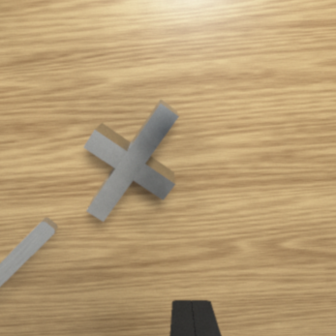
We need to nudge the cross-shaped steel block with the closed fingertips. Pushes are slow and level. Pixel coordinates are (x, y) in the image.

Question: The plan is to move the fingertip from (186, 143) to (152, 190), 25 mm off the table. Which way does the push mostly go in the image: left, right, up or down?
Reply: down

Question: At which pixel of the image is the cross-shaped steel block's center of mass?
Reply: (131, 160)

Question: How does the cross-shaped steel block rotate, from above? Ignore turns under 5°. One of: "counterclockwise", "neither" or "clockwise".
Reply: clockwise
